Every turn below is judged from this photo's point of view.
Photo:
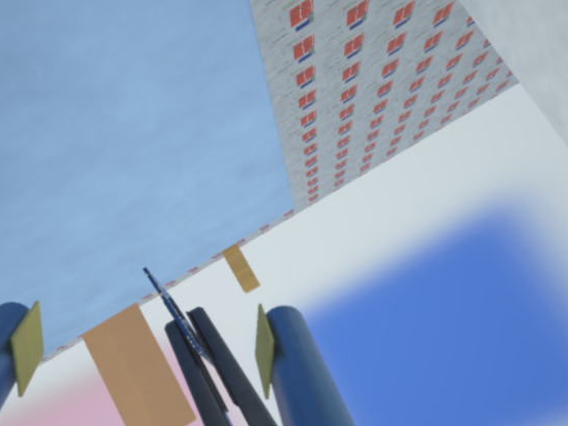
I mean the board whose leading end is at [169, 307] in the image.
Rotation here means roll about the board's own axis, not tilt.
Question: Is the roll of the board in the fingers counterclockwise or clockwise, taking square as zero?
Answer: Counterclockwise
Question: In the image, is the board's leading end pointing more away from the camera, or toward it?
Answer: Toward
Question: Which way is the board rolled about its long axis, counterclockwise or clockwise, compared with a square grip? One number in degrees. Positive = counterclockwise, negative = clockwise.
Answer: 6
